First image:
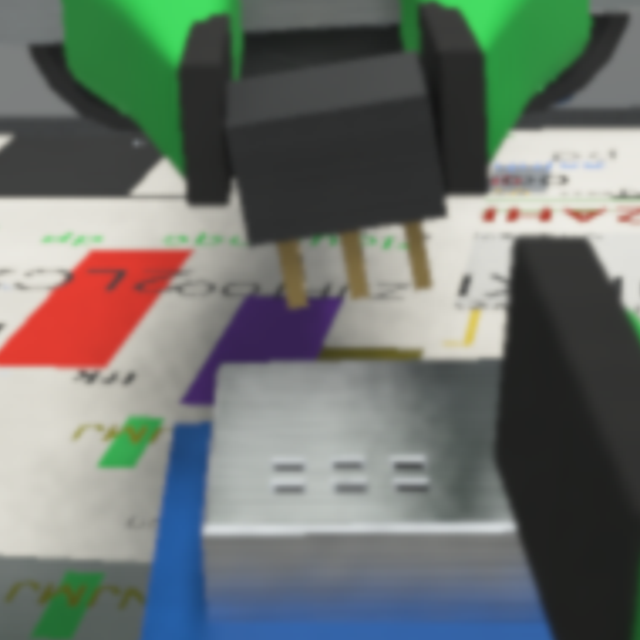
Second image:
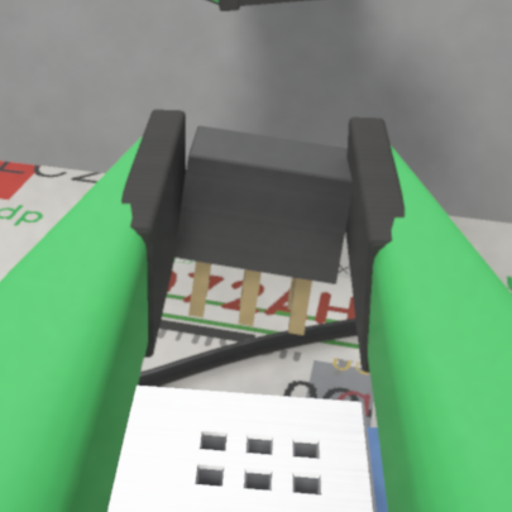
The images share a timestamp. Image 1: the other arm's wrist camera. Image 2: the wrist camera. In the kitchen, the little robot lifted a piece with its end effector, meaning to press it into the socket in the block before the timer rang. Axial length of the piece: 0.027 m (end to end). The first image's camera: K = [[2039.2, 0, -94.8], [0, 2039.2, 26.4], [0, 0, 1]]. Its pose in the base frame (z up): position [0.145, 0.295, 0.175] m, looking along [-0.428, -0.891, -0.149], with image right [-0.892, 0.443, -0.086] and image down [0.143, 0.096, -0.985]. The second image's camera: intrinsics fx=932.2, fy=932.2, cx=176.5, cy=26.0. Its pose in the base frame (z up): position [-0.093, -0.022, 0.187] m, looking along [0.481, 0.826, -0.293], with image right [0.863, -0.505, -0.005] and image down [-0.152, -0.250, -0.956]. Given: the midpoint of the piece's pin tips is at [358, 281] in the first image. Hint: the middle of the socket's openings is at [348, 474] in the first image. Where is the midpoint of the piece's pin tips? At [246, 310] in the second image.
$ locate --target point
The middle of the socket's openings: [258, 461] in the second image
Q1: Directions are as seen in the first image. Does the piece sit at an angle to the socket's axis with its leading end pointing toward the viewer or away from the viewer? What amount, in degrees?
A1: Away, 8°

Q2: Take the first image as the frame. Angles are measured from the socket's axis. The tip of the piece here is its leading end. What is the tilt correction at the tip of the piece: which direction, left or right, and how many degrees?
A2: Left, 7°

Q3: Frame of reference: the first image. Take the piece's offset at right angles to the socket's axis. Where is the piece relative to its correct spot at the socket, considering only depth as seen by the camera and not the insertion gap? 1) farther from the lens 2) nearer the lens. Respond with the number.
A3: 2

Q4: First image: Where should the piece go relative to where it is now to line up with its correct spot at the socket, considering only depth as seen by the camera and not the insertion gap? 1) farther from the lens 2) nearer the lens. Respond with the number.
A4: 1

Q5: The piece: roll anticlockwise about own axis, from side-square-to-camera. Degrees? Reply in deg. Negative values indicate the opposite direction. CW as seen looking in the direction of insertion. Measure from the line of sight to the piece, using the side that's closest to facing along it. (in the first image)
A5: -2
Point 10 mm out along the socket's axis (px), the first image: [344, 403]
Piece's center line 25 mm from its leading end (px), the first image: [325, 103]
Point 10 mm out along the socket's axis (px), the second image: [259, 412]
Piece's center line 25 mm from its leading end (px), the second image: [268, 165]
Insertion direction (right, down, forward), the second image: [0.01, 0.96, 0.29]
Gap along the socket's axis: 28 mm
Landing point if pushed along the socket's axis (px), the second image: [244, 448]
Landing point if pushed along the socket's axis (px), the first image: [369, 482]

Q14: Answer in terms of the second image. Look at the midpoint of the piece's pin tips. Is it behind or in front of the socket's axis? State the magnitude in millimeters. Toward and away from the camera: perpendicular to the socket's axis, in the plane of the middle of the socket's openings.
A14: Behind, 3 mm
